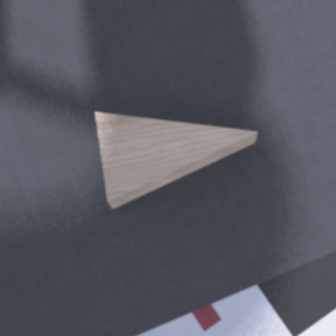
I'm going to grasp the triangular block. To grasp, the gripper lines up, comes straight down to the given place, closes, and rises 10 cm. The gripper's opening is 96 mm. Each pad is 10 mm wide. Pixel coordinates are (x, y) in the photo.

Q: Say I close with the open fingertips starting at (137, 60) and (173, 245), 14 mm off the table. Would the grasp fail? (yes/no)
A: no
